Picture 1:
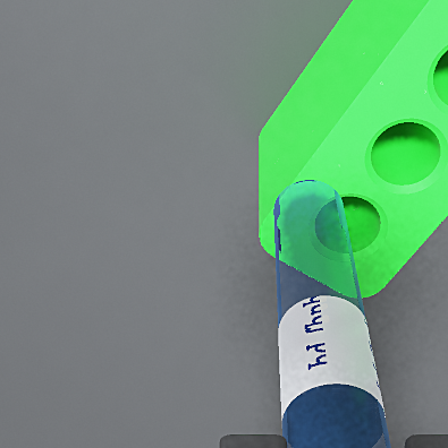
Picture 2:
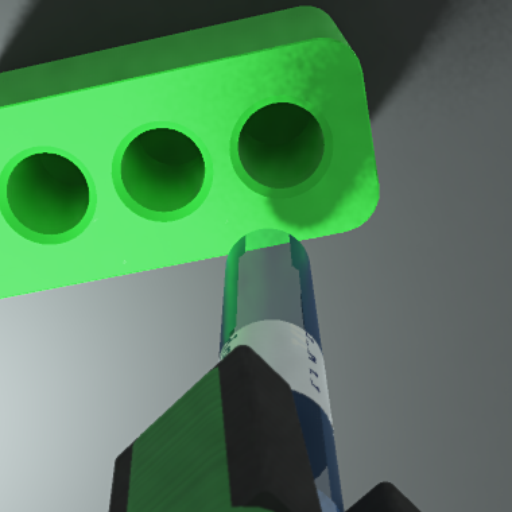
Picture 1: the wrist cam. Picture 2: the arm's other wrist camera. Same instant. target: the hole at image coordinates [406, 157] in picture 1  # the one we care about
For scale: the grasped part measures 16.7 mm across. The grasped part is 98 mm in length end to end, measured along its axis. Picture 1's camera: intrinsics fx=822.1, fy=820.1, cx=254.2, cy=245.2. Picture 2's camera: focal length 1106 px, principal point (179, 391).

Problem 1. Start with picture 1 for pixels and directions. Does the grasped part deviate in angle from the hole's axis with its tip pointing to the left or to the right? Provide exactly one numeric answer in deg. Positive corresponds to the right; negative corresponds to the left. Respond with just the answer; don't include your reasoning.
0
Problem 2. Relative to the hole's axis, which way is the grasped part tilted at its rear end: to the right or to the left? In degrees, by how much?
0 deg
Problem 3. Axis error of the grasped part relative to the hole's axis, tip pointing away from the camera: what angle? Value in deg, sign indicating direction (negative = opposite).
+1
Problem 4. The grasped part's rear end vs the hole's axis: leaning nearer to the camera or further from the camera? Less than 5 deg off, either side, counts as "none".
none
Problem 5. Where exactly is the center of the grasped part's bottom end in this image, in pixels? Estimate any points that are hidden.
(308, 209)
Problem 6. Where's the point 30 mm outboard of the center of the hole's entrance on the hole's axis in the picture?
(427, 215)
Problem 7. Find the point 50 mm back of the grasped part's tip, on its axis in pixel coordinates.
(323, 336)
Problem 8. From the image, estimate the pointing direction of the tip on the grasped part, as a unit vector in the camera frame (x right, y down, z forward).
[0.00, -0.51, 0.86]
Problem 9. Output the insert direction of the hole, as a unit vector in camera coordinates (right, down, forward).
[0.00, -0.53, 0.85]
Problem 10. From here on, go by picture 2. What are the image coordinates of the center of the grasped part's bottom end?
(267, 267)
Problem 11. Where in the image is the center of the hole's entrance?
(162, 172)
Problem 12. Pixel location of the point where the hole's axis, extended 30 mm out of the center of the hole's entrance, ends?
(152, 211)
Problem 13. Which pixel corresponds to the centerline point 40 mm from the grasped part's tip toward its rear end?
(270, 347)
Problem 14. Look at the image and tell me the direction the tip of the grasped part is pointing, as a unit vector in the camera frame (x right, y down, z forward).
[0.06, -0.43, 0.90]
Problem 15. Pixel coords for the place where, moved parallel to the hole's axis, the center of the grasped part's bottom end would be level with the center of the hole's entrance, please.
(265, 240)
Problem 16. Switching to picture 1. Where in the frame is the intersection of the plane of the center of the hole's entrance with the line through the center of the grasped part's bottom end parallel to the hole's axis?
(304, 175)
